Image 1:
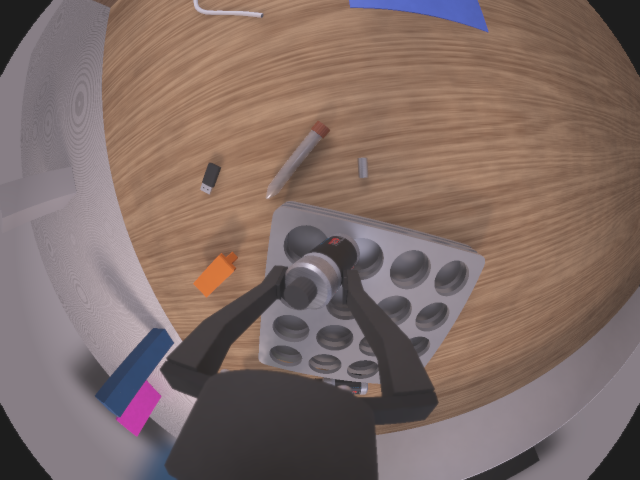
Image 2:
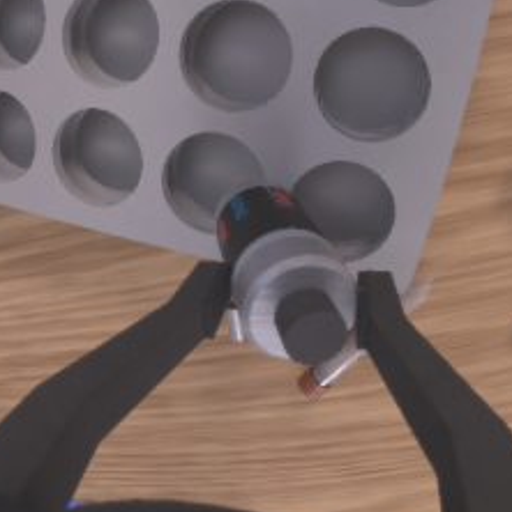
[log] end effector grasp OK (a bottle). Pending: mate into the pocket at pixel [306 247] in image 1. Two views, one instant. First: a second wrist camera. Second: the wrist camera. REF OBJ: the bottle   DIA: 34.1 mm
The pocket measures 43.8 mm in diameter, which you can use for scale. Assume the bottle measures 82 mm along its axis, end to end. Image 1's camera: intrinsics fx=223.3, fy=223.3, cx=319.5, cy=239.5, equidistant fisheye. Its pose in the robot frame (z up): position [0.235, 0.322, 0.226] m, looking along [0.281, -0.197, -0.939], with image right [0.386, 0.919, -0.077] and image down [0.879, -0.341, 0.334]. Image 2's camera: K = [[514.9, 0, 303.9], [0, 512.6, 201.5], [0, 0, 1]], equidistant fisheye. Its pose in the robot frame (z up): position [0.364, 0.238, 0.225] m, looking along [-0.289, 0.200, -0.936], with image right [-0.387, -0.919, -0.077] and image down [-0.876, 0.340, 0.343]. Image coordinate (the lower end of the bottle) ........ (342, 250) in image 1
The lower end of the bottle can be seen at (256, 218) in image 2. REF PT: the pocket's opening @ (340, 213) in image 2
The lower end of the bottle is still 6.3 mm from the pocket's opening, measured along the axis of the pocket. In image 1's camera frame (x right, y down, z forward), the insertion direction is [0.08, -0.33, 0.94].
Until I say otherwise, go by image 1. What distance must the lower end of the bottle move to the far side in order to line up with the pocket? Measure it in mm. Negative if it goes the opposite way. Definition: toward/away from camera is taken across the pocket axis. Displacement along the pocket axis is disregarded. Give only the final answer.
+5.2
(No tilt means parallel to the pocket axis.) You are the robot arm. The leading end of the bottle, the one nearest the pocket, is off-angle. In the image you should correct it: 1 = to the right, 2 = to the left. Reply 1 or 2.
2
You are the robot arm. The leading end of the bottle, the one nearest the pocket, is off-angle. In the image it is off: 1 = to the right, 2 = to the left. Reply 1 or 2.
1
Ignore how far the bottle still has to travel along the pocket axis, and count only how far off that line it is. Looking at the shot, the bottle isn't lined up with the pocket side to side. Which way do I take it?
Left
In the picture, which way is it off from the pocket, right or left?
right
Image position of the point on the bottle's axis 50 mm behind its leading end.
(318, 274)
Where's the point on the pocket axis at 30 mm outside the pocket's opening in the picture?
(301, 261)
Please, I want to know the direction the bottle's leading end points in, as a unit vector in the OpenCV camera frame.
[0.41, -0.29, 0.86]
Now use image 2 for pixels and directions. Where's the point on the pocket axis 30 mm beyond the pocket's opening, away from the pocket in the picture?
(339, 245)
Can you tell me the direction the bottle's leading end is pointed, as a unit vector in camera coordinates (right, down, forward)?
[-0.26, -0.34, 0.90]
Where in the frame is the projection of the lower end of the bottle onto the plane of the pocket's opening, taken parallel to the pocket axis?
(259, 212)
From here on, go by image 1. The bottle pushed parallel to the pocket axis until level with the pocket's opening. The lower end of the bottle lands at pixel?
(341, 248)
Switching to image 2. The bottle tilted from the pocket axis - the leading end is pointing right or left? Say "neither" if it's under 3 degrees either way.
Left
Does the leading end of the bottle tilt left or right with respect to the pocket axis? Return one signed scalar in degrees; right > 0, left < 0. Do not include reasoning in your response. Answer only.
-19
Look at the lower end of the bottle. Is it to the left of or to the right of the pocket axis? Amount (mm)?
Left, 31.8 mm
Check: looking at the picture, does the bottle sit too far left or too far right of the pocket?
Too far left
